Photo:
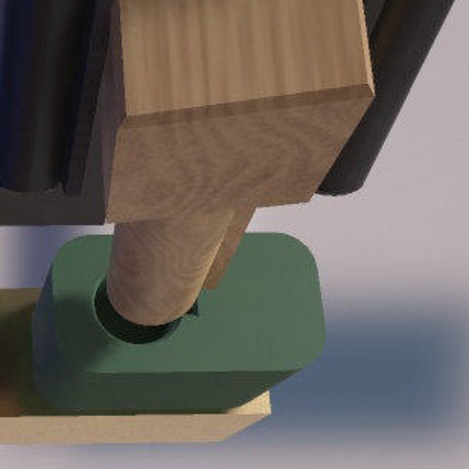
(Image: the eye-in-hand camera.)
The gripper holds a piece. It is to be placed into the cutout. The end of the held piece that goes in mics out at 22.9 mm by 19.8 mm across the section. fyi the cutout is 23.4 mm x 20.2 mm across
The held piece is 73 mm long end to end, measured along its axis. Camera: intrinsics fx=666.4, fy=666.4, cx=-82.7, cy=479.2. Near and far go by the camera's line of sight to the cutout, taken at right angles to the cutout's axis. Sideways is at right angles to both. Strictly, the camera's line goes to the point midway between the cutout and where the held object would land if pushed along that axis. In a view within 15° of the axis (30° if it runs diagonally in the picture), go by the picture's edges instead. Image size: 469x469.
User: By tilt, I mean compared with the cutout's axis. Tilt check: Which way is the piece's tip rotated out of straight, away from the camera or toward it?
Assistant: The tip is rotated 7° away from the camera.
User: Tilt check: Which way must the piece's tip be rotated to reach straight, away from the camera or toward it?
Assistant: The tip must be rotated 7° toward the camera.
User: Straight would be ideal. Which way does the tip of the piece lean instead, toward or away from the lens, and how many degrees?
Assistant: Away from the lens, 7°
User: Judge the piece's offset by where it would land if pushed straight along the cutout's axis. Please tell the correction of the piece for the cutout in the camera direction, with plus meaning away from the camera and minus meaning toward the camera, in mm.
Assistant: +1.0 mm
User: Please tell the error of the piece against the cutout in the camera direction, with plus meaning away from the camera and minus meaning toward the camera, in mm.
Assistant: -1.0 mm
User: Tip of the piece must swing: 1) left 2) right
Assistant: 1
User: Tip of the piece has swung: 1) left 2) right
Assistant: 2
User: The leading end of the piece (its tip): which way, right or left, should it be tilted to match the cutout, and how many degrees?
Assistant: Left, 9°
